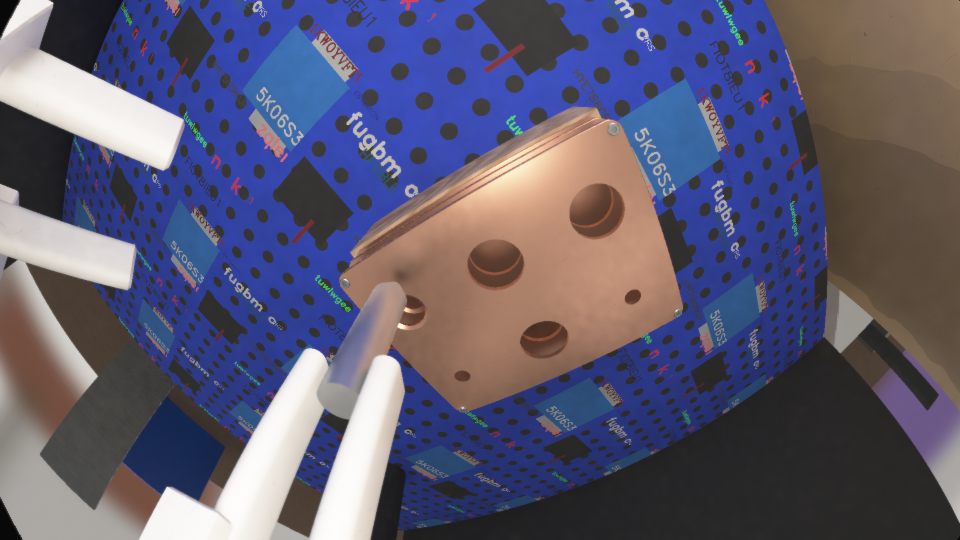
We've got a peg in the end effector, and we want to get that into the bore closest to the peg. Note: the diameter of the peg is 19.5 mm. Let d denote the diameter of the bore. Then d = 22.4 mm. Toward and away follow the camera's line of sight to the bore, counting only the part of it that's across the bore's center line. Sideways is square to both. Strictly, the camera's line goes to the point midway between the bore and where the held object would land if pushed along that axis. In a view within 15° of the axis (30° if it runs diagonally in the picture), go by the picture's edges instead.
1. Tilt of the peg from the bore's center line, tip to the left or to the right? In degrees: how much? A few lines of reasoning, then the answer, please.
Tip at [394, 288]
50 mm back along its center line: [367, 343]
If it were straight, that would be at [369, 346]
The difference has a component of 2.5 px to the left
At about 2.28 px/mm, that's 2.5 / 2.28 = 1.1 mm
Its tail end leans asin(1.1 / 50) = 1° that way, so its tip points to the right
So: Right, 1°
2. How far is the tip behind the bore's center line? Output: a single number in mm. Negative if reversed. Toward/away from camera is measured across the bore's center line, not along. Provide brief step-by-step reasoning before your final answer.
Tip at [394, 288], bore at [406, 312]
Gap along the axis ≈ 6.8 mm
Pushed straight in, it lands at [397, 282]
Its miss has a component of 24.9 px toward the viewer
Scale that way ≈ 1.38 px/mm
Offset = 24.9 / 1.38 = 18.0 mm
So: -18.0
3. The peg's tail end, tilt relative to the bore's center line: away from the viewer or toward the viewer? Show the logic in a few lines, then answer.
If it were straight, the peg would be seen about 34° from end-on
It's seen about 33° from end-on
Its tail end leans 34 - 33 = 1° toward the viewer, so its tip points away from the viewer
So: Toward
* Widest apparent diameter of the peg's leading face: 14 px
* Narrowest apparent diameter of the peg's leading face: 12 px
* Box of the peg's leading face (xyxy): [387, 281, 401, 294]
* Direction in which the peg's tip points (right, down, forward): [0.00, -0.43, 0.90]
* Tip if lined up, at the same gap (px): [404, 319]
